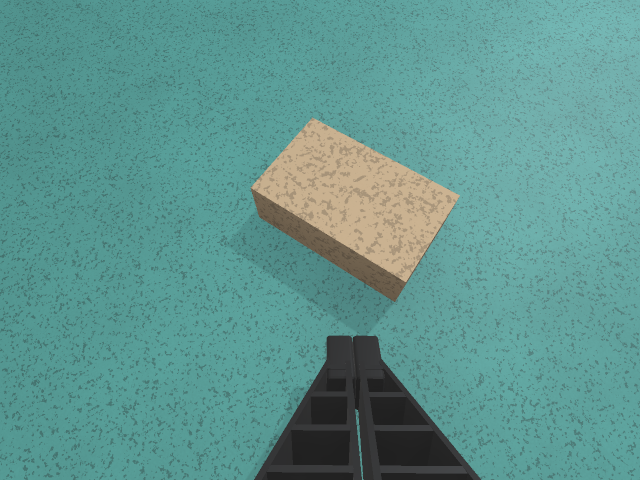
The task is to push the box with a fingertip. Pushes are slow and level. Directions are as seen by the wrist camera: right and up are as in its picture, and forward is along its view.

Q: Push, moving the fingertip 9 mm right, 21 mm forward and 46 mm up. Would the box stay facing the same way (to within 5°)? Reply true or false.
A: false
